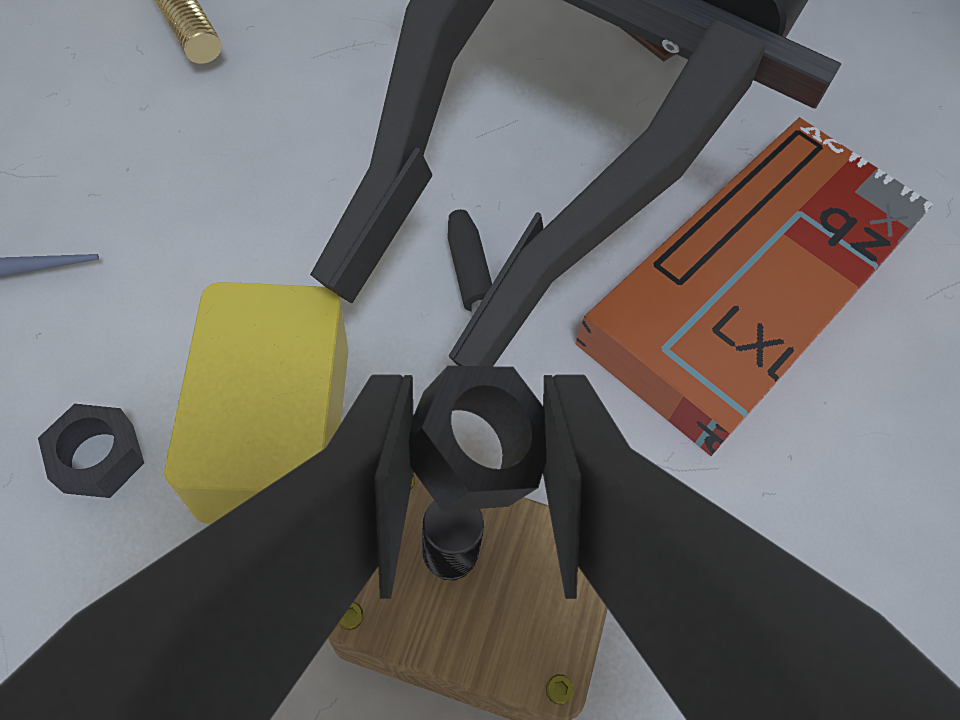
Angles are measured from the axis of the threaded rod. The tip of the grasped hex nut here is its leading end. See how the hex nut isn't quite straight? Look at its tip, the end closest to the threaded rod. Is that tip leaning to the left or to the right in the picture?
Left

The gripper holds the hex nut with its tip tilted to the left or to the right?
The tip is tilted to the left.

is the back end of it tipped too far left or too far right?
right

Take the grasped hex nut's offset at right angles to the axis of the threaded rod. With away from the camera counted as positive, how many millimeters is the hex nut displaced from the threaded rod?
2.1 mm
